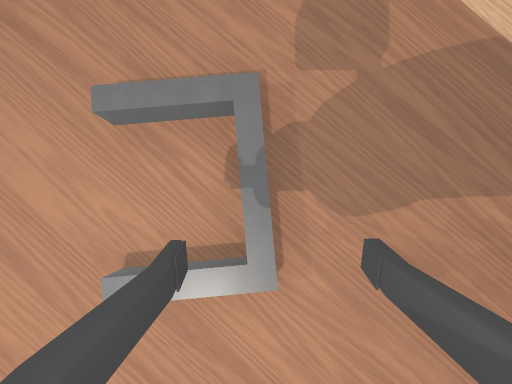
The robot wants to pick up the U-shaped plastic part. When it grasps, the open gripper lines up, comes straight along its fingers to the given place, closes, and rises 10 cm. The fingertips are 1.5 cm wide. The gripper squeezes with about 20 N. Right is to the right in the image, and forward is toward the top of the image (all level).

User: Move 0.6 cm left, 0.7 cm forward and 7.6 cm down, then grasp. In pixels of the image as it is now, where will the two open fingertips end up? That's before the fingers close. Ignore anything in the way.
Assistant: (204, 226) and (311, 225)

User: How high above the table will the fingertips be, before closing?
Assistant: 2.0 cm

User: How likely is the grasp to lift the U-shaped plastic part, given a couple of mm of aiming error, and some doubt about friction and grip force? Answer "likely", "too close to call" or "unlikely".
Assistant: likely
